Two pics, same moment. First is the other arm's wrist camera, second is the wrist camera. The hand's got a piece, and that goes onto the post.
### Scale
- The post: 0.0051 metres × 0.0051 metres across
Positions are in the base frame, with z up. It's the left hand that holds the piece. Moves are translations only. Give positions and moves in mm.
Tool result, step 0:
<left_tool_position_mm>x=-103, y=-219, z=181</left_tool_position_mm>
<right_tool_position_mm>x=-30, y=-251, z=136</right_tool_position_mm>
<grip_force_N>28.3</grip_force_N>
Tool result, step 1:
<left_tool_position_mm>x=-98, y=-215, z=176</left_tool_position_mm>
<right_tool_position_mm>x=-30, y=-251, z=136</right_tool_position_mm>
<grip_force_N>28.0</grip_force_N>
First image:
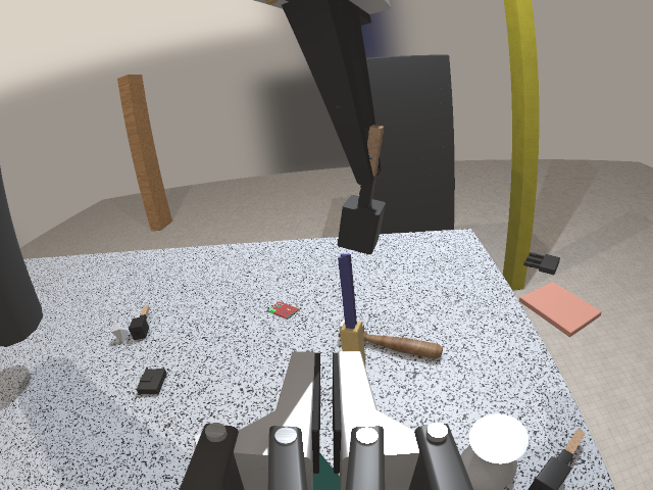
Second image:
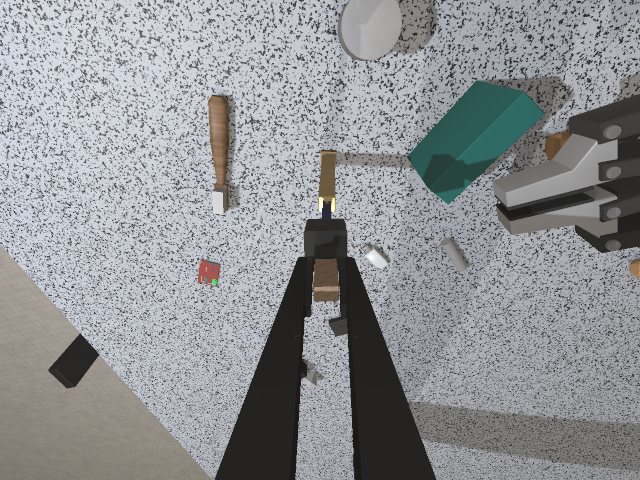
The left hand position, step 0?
x=-103, y=-219, z=181
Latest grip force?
28.0 N
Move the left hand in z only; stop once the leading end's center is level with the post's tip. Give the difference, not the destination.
x=0, y=0, z=-7
